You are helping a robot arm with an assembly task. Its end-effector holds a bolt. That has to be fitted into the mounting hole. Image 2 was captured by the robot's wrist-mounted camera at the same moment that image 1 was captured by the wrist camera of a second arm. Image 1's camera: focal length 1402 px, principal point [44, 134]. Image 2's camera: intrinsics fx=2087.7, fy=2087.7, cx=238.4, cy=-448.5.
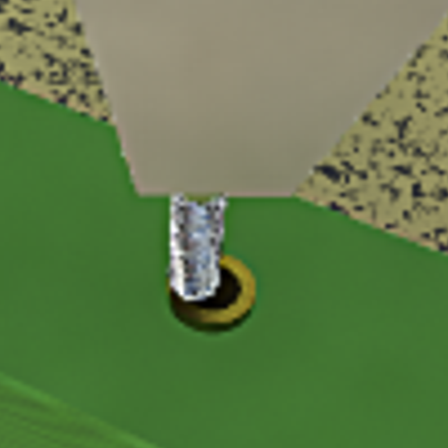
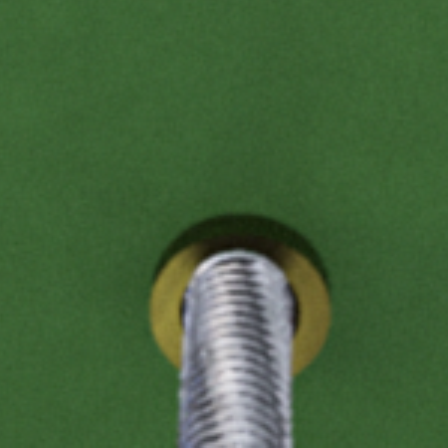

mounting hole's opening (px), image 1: [211, 286]
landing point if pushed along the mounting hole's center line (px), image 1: [193, 286]
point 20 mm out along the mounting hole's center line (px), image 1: [221, 177]
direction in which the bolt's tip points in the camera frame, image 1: [0.04, 0.67, 0.74]
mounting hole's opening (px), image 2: [240, 313]
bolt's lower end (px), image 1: [193, 280]
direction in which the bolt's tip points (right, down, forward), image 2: [0.02, -0.26, 0.96]
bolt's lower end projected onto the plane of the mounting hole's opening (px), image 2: [239, 279]
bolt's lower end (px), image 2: [238, 293]
